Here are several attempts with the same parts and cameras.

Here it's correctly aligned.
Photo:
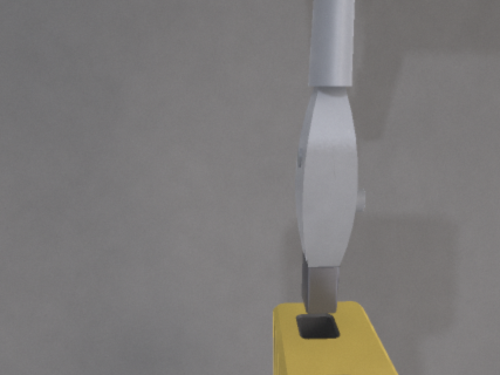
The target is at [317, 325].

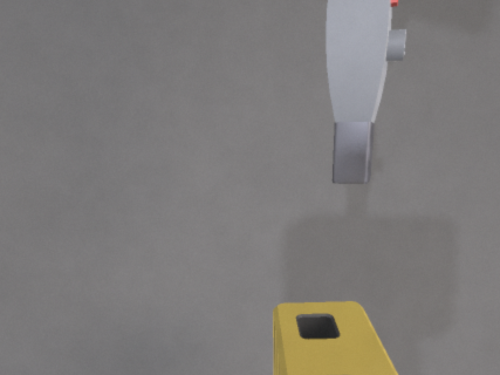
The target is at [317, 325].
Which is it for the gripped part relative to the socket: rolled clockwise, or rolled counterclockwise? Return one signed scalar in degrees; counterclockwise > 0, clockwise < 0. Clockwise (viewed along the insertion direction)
-18.4
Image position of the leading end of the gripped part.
[351, 182]
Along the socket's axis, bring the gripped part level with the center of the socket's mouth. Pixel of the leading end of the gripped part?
[340, 323]
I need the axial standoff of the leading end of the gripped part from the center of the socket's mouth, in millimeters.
30.1 mm

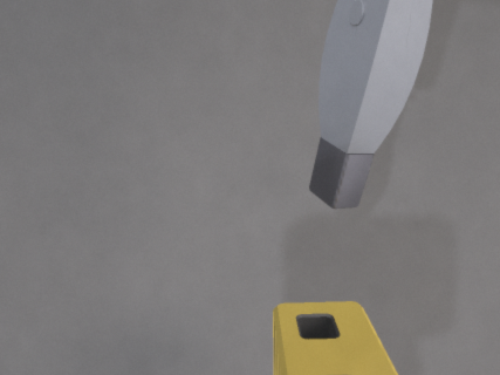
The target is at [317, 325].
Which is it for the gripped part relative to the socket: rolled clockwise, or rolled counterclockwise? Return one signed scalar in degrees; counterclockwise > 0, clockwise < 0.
26.0
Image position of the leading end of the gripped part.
[332, 198]
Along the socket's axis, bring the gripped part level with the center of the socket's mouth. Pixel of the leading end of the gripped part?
[325, 320]
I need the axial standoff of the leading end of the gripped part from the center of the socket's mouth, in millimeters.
26.8 mm

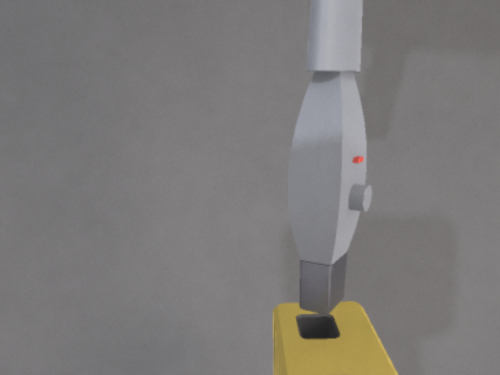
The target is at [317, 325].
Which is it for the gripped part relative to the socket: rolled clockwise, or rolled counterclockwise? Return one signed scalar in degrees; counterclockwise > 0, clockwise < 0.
-31.6
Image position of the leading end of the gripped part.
[321, 303]
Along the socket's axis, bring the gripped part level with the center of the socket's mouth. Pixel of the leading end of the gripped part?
[320, 334]
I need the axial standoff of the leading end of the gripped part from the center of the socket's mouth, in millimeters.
7.2 mm

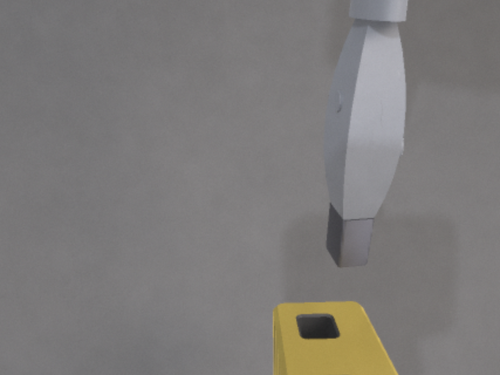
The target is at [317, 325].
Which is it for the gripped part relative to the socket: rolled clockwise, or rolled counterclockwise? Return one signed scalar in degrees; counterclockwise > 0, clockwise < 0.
7.8
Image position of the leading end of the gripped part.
[345, 256]
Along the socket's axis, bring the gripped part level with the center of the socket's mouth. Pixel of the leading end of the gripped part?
[340, 319]
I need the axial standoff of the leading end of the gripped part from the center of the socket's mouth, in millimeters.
14.8 mm

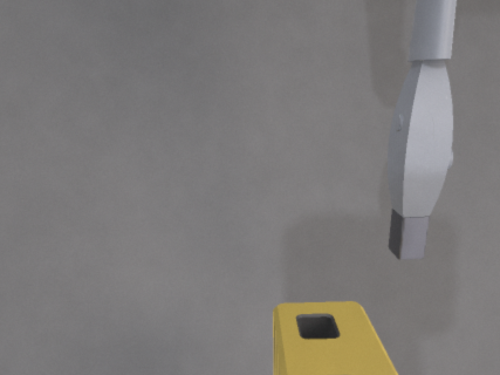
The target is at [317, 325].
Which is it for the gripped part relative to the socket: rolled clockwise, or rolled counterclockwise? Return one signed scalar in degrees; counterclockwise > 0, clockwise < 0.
0.0
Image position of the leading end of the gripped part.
[405, 253]
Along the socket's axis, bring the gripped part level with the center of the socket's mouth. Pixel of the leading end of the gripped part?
[400, 288]
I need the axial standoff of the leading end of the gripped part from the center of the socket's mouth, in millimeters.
9.5 mm

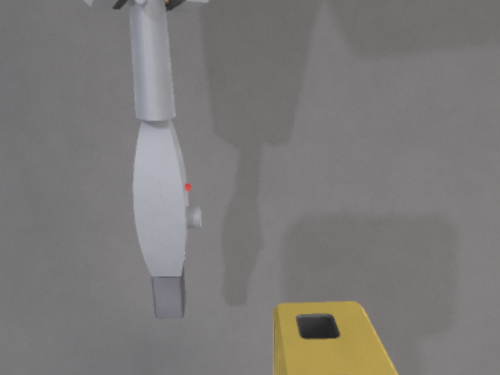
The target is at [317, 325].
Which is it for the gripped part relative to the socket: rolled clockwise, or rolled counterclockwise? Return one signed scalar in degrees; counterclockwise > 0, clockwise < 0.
3.6
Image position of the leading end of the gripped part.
[171, 308]
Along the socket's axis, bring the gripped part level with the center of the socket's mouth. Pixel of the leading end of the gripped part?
[171, 310]
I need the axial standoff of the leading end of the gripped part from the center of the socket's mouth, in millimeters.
0.5 mm

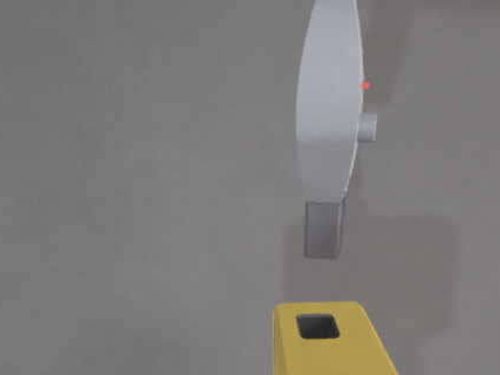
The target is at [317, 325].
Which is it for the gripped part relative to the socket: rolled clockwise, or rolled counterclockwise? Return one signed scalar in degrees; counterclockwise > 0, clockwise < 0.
-15.9
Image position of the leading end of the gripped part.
[323, 250]
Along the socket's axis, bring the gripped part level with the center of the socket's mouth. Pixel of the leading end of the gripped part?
[319, 333]
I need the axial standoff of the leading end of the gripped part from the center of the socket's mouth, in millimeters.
18.2 mm
